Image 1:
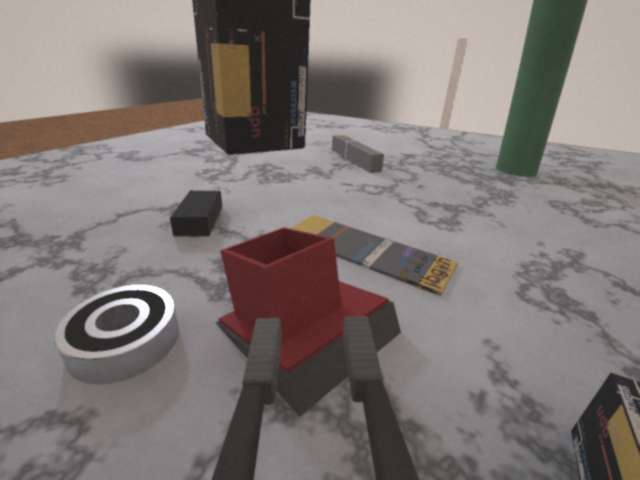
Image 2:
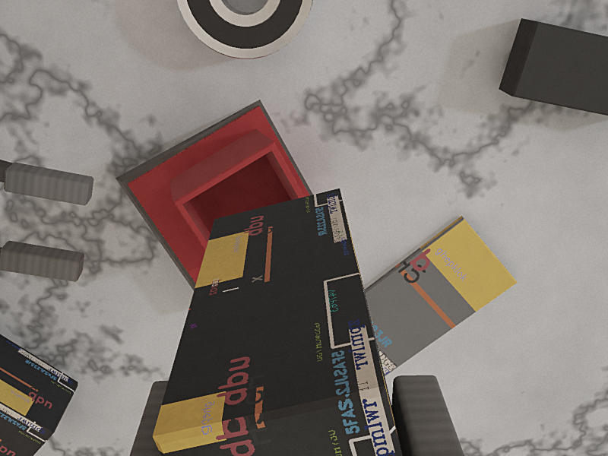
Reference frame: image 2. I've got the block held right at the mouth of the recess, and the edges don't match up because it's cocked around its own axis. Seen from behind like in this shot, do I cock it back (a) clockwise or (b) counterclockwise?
b
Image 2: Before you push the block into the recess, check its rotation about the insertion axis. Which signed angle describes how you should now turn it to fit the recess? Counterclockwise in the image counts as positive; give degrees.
+14°
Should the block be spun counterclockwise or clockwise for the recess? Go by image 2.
Counterclockwise
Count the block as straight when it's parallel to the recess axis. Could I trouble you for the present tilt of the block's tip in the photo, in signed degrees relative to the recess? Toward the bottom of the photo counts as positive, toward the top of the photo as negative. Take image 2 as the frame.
-8°
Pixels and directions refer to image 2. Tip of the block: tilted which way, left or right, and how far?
12° to the right
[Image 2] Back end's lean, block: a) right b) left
b
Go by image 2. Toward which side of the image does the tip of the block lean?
Right
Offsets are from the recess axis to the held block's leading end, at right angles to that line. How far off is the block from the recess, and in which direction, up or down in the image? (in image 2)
1.6 mm up
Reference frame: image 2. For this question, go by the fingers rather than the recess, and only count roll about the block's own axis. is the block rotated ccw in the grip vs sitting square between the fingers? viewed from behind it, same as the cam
yes
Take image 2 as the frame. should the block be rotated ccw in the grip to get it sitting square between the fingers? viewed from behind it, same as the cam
no
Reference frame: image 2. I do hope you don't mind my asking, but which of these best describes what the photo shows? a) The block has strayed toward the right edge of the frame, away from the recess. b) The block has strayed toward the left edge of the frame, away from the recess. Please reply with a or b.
a
